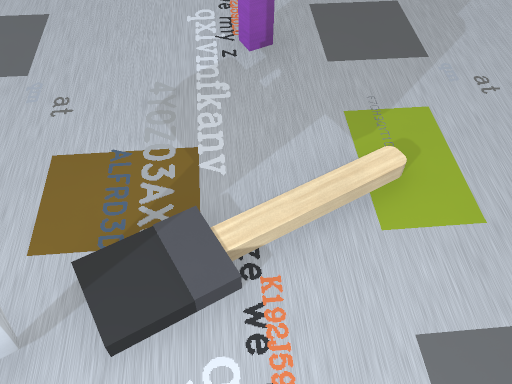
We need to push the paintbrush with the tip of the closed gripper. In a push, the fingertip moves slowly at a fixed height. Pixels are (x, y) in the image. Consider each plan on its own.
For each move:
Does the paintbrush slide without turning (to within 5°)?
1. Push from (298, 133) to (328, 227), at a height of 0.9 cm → No
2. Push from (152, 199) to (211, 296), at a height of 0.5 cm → No
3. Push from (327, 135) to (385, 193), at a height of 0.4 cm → No
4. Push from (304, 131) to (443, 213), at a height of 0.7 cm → No
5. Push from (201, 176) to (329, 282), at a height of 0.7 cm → No
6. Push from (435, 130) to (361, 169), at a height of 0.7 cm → Yes
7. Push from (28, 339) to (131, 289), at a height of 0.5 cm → Yes
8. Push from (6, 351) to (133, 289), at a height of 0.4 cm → Yes
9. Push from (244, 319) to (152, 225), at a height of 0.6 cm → No
